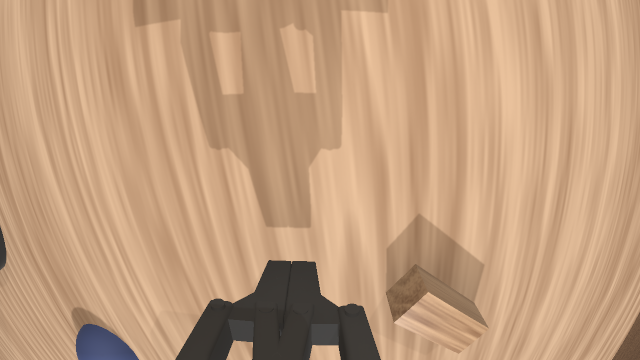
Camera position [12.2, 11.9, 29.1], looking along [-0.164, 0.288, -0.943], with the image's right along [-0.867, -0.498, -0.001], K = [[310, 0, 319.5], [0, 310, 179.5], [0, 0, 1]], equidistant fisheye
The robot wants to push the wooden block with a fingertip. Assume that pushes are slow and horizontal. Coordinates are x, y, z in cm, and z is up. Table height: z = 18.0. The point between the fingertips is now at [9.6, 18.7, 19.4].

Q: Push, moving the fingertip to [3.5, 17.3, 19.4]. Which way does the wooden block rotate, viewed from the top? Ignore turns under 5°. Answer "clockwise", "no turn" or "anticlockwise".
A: clockwise
